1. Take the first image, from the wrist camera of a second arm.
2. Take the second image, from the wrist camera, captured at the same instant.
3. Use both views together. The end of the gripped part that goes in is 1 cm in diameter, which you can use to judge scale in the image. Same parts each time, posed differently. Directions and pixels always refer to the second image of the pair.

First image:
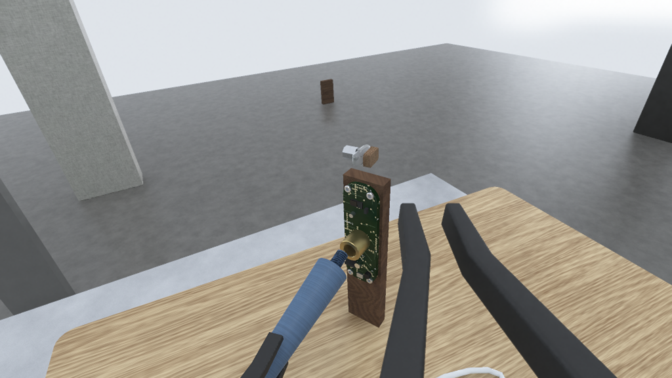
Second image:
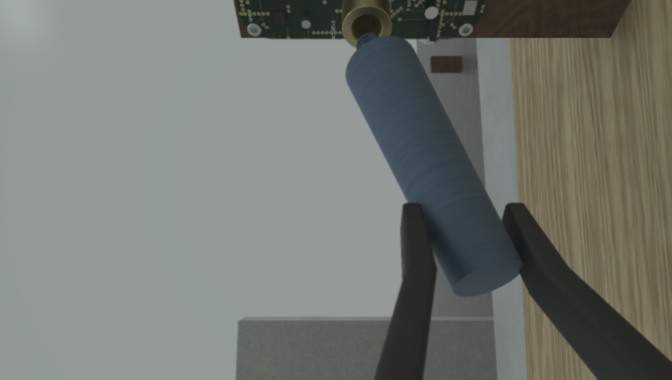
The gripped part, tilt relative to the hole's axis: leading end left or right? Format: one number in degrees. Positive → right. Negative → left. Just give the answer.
-14
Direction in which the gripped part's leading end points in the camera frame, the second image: [-0.24, -0.75, 0.61]

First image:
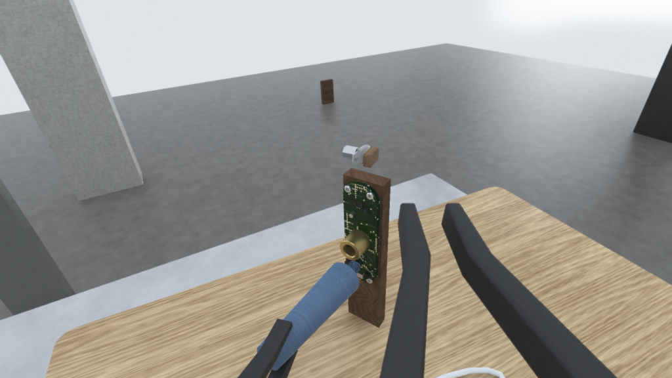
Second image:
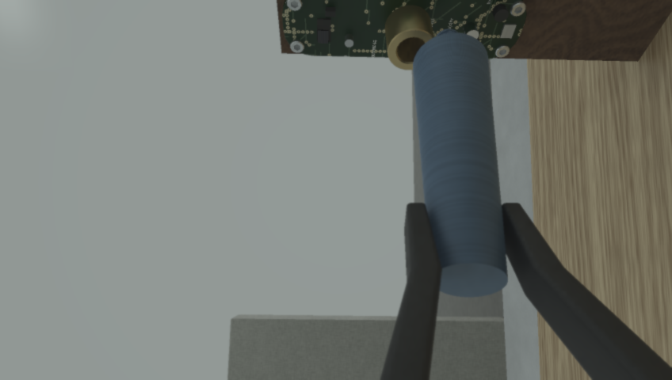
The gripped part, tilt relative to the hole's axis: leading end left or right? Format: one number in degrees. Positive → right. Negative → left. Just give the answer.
+5
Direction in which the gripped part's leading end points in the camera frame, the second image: [0.10, -0.77, 0.62]
